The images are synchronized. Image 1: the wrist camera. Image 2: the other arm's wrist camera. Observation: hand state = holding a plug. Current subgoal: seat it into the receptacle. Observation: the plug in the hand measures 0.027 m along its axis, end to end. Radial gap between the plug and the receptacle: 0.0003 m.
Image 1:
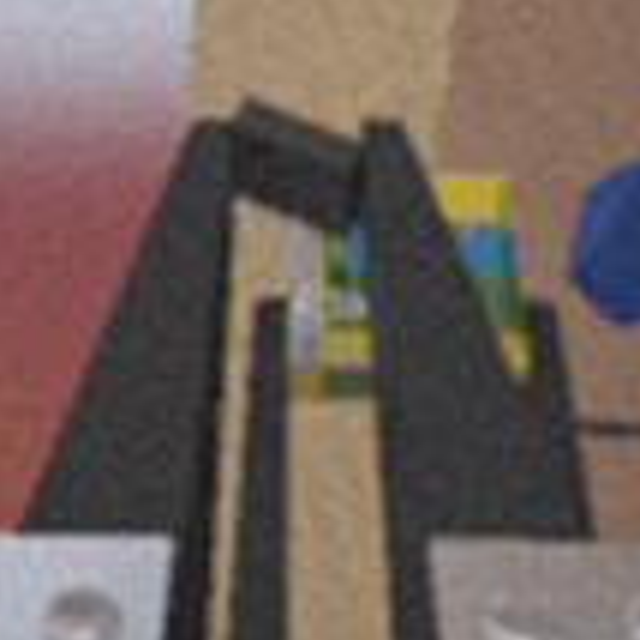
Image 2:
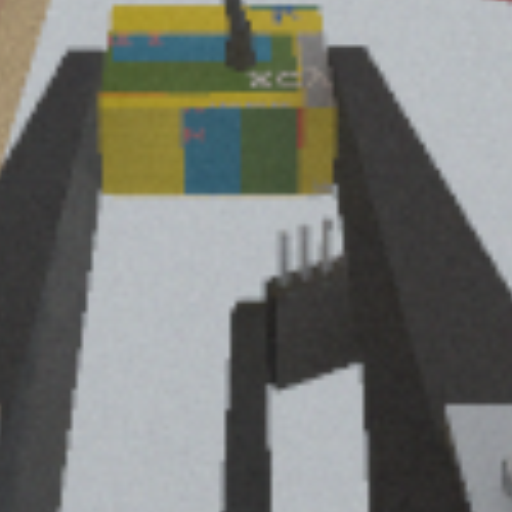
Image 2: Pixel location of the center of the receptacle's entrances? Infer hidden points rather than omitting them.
[240, 159]

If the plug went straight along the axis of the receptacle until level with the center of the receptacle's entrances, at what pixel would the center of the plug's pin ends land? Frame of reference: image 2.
[317, 158]

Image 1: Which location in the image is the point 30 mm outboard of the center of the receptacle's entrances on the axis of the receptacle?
[389, 169]

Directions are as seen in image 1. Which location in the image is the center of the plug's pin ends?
[297, 237]

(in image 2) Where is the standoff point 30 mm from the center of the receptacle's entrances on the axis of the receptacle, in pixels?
[241, 325]

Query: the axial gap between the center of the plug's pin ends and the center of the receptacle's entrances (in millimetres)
11.3

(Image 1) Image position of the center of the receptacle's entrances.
[380, 275]

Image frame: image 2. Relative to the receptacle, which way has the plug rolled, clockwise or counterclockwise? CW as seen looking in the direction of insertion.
Clockwise

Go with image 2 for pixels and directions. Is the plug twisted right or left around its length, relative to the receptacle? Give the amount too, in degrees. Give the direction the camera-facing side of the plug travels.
24 deg right

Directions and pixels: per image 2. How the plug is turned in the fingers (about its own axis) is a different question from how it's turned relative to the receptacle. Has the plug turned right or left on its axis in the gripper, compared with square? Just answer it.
Right

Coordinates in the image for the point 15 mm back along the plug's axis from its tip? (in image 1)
[297, 183]

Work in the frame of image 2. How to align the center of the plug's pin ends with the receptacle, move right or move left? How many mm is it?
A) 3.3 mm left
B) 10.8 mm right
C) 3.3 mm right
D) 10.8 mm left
D

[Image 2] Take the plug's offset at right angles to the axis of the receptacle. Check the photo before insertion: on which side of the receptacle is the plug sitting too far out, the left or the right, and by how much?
The right, 10.8 mm

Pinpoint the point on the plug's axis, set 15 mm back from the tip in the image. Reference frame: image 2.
[314, 304]

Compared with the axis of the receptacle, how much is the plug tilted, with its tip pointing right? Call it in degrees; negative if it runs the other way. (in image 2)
0

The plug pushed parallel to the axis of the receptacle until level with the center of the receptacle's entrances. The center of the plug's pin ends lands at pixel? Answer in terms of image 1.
[297, 274]

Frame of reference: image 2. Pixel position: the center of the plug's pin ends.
[316, 222]

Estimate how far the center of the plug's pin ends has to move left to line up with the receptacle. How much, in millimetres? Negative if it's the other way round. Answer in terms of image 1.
-10.9
